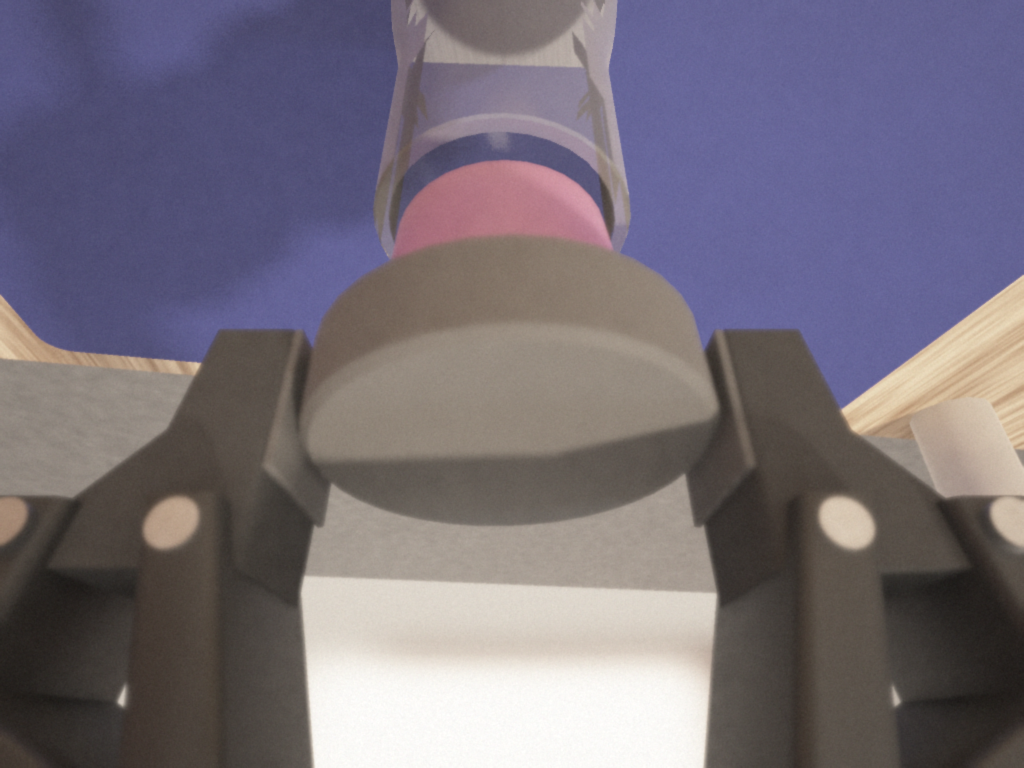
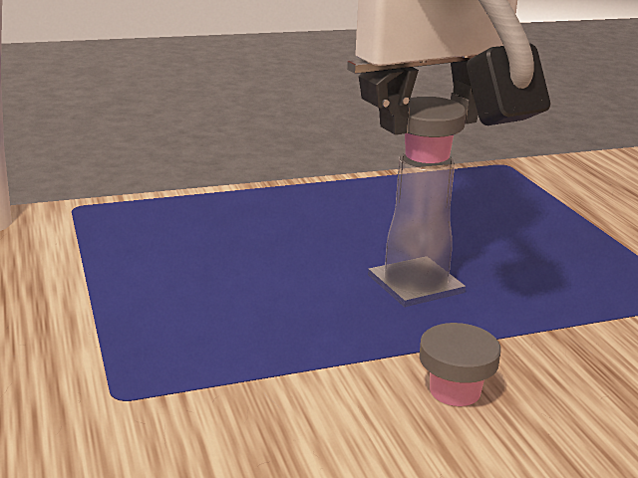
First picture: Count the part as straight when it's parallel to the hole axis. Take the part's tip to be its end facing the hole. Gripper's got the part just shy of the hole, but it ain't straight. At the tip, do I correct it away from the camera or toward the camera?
Toward

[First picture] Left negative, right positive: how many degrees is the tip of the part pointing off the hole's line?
-2.1°

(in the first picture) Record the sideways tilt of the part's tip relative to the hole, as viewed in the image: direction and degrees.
Left, 2.1°
